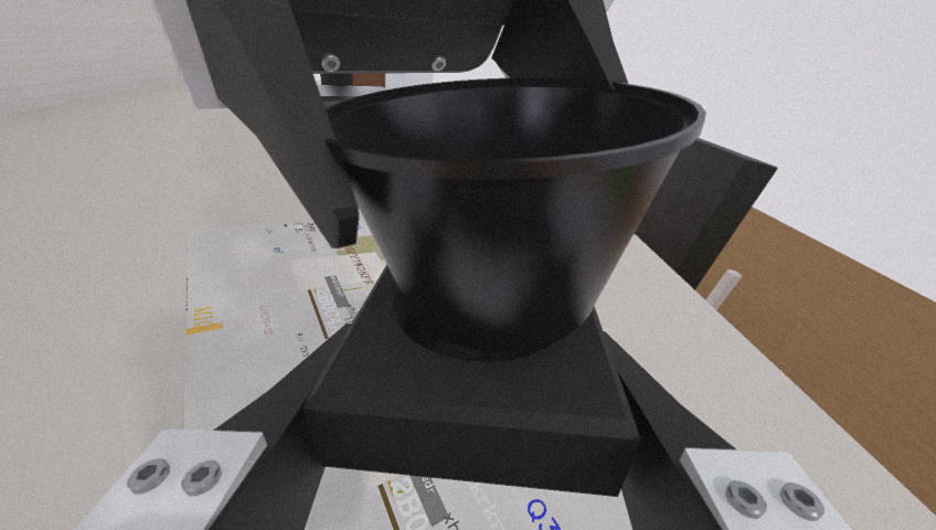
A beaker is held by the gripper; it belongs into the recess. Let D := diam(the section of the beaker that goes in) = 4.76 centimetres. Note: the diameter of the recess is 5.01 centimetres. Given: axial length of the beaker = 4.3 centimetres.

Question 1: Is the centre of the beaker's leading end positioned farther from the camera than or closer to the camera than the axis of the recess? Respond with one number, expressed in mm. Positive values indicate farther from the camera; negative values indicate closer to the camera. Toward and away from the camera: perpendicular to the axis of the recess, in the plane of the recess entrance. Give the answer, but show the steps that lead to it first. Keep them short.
Leading end at (498, 281), recess at (481, 297)
Gap along the axis ≈ 9.3 mm
Pushed straight in, it lands at (496, 309)
Its miss has a component of 12.0 px closer to the camera
Scale that way ≈ 2.14 px/mm
Offset = 12.0 / 2.14 = 5.6 mm
Answer: -5.6

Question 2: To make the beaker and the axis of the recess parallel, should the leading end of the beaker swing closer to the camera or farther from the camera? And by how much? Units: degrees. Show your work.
Leading end at (498, 281)
30 mm back along its center line: (499, 168)
If it were straight, that would be at (506, 165)
The difference has a component of 2.9 px closer to the camera
At about 1.23 px/mm, that's 2.9 / 1.23 = 2.4 mm
Its tail end leans asin(2.4 / 30) = 5° that way, so its leading end points farther from the camera
Answer: Closer, 5°

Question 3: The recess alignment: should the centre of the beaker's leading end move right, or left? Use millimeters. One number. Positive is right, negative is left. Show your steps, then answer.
Leading end at (498, 281), recess at (481, 297)
Gap along the axis ≈ 9.3 mm
Pushed straight in, it lands at (496, 309)
Its miss has a component of 15.8 px right
Scale that way ≈ 3.59 px/mm
Offset = 15.8 / 3.59 = 4.4 mm
Answer: -4.4

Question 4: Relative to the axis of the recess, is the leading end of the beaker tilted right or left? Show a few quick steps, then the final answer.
Leading end at (498, 281)
30 mm back along its center line: (499, 168)
If it were straight, that would be at (506, 165)
The difference has a component of 6.6 px left
At about 4.67 px/mm, that's 6.6 / 4.67 = 1.4 mm
Its tail end leans asin(1.4 / 30) = 3° that way, so its leading end points right
Answer: Right
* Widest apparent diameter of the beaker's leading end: 188 px
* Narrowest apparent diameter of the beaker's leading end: 116 px
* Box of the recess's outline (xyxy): [393, 254, 571, 361]
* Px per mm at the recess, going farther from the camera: 2.0
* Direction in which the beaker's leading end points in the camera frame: [0.04, 0.83, 0.56]
